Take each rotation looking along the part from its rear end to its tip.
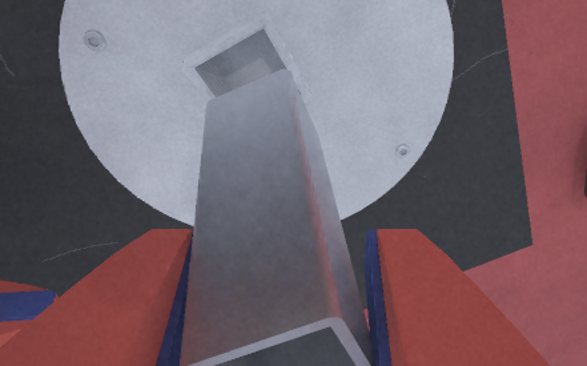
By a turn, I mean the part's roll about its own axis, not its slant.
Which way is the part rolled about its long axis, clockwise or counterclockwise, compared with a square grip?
Counterclockwise
